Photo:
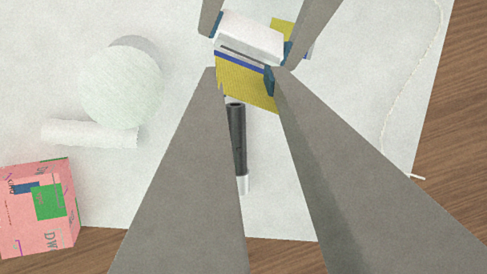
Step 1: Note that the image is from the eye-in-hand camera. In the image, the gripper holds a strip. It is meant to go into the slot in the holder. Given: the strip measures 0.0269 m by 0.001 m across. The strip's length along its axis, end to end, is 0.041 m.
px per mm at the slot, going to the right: 2.1
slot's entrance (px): [246, 57]
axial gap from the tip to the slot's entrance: 2.1 mm
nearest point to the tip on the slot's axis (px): [246, 60]
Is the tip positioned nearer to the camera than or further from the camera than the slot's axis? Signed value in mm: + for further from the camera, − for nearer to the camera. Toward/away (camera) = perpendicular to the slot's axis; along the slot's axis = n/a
-1.2
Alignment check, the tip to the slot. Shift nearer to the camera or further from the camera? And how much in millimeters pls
1.2 mm further
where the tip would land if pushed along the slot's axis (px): [239, 54]
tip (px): [239, 57]
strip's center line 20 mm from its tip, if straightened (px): [234, 87]
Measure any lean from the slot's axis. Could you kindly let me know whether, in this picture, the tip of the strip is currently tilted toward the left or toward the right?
The tip is tilted toward the left.
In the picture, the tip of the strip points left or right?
left
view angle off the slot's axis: 42 deg
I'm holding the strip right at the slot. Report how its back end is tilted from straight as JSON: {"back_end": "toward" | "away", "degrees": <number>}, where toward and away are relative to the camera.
{"back_end": "toward", "degrees": 17}
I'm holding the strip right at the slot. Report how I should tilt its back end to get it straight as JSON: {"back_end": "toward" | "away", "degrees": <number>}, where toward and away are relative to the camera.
{"back_end": "away", "degrees": 17}
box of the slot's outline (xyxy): [220, 45, 272, 68]
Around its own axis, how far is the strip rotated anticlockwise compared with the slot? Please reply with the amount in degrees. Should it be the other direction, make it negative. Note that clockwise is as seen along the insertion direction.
-1
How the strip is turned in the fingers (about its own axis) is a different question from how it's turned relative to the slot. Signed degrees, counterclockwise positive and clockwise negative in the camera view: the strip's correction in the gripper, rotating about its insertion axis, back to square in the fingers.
24°
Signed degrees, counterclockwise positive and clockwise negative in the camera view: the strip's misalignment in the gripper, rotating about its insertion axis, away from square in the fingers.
-24°
